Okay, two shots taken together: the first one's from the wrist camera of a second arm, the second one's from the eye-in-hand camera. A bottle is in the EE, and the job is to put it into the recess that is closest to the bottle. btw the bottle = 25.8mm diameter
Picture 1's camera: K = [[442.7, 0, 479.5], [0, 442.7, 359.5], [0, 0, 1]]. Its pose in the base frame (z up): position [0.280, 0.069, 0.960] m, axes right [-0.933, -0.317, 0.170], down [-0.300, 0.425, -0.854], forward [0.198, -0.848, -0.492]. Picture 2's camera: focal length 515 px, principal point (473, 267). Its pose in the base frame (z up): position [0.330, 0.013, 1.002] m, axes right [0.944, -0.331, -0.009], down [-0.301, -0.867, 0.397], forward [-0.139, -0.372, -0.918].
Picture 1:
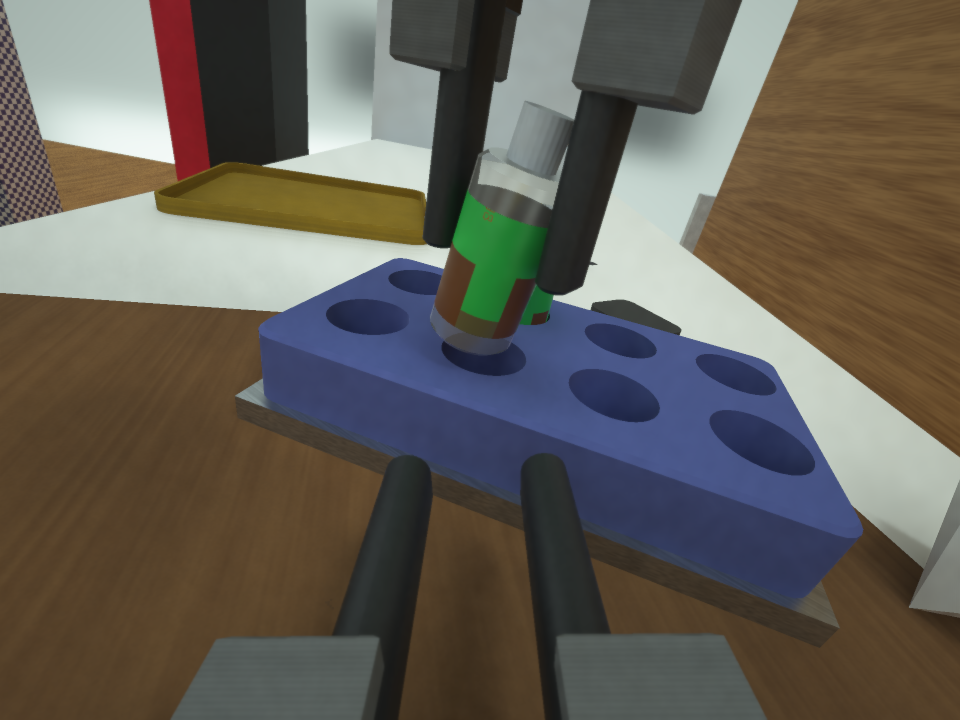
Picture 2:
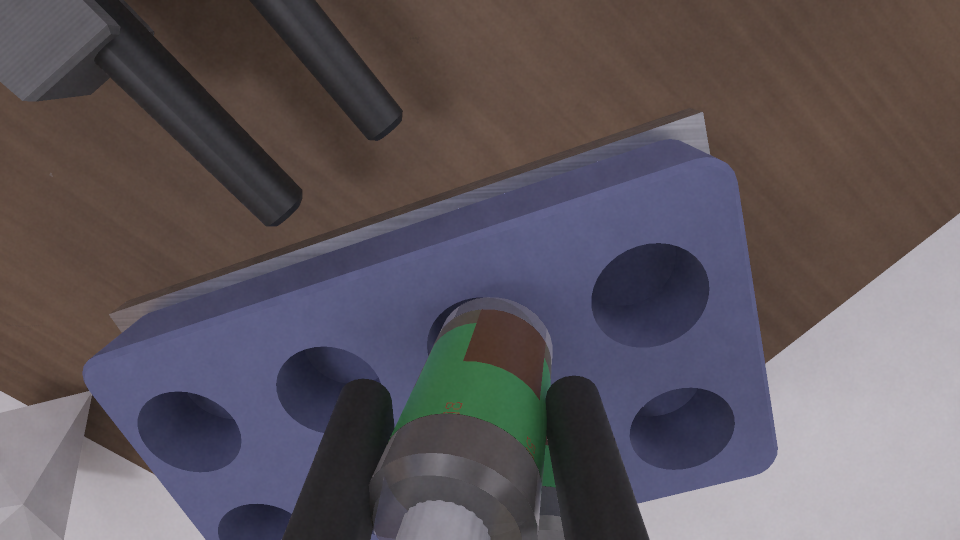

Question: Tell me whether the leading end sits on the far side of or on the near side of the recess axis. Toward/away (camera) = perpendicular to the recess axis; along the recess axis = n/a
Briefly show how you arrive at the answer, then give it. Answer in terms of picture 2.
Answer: Picture 2: leading end at (496, 343), recess at (482, 347)
Picture 1: leading end at (469, 333), recess at (484, 352)
Let g be the gap along the axis, d the offset away from picture 2's camera, and s the offset to the right in picture 2
s ≈ 3.4 mm
In picture 2 it looks -0.9 mm out along the axis: 0.53 g + 0.85 d - 0.02 s = -0.9
In picture 1 it looks 4.8 mm out along the axis: 0.88 g + 0.41 d + 0.24 s = 4.8
Solving: g = 7.0 mm, d = -5.4 mm
Final answer: Near side
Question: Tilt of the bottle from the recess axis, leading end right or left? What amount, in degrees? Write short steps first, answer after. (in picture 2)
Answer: Leading end at (496, 343)
30 mm back along its center line: (472, 432)
If it were straight, that would be at (501, 433)
The difference has a component of 29.3 px left
At about 5.63 px/mm, that's 29.3 / 5.63 = 5.2 mm
Its rear end leans asin(5.2 / 30) = 10° that way, so its leading end points right
Final answer: 10° right
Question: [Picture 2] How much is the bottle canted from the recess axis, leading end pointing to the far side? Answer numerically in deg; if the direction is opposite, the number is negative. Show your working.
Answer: Leading end at (496, 343)
30 mm back along its center line: (472, 432)
If it were straight, that would be at (501, 433)
The difference has a component of 0.6 px to the far side
At about 4.45 px/mm, that's 0.6 / 4.45 = 0.1 mm
Its rear end leans asin(0.1 / 30) = 0° that way
Final answer: 0
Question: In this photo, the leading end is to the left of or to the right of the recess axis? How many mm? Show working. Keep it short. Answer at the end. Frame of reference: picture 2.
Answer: Leading end at (496, 343), recess at (482, 347)
Gap along the axis ≈ 7.1 mm
Pushed straight in, it lands at (495, 327)
Its miss has a component of 13.7 px right
Scale that way ≈ 4.08 px/mm
Offset = 13.7 / 4.08 = 3.4 mm
Final answer: 3.4 mm right
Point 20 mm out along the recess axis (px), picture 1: (495, 294)
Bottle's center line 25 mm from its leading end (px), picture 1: (496, 260)
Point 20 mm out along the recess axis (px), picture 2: (483, 397)
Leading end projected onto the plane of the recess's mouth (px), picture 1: (465, 353)
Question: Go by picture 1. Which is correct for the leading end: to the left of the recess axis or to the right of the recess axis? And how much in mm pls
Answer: 5.7 mm left
